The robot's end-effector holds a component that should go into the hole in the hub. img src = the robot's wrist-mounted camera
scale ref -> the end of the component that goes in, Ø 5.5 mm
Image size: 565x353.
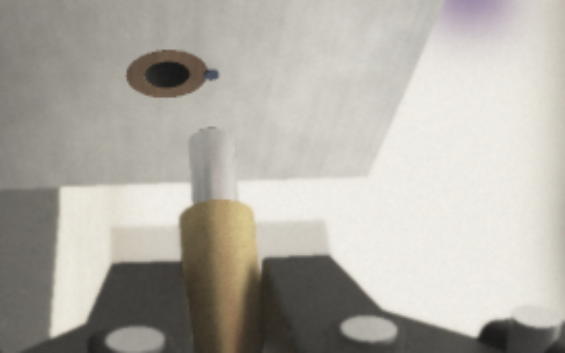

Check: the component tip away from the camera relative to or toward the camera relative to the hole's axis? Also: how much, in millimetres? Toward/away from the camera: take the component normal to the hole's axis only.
Toward, 2.6 mm
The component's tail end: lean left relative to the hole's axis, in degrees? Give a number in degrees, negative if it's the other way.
0
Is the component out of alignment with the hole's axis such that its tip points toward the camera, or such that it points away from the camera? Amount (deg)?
0°
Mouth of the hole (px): (167, 74)
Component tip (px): (210, 135)
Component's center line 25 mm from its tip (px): (225, 333)
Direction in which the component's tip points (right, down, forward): [-0.03, -0.88, 0.47]
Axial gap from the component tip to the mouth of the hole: 11.3 mm
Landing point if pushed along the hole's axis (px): (203, 60)
